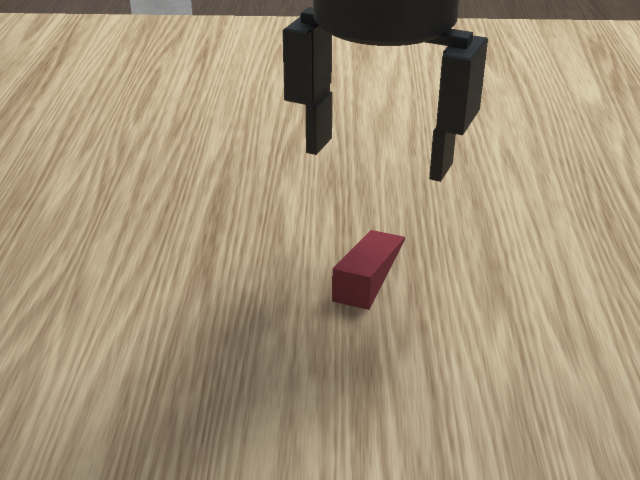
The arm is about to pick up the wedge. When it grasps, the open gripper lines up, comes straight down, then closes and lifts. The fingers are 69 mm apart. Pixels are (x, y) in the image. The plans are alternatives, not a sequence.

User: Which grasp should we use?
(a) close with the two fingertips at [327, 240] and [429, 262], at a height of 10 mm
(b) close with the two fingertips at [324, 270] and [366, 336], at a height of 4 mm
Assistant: (a)

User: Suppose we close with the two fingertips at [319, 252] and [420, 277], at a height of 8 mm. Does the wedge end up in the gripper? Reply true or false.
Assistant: true

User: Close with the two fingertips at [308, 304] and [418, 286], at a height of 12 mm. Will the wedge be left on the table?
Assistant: Yes

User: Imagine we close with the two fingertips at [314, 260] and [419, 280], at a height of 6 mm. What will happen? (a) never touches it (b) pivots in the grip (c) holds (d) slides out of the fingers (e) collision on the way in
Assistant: c

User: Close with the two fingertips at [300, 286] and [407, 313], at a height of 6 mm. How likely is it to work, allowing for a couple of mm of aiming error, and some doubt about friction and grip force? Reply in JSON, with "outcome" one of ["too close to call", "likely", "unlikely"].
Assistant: {"outcome": "likely"}

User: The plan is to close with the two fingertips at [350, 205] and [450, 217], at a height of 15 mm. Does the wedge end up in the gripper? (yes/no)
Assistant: no

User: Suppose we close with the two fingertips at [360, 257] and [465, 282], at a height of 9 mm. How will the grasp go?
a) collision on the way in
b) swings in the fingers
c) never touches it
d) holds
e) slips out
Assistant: a

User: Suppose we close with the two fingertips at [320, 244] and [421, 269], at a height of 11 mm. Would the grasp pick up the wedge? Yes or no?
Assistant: Yes

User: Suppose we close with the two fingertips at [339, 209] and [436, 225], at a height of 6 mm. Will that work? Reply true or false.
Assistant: false

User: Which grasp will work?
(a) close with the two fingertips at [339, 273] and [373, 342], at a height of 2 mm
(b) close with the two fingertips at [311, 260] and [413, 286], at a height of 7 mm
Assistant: (b)
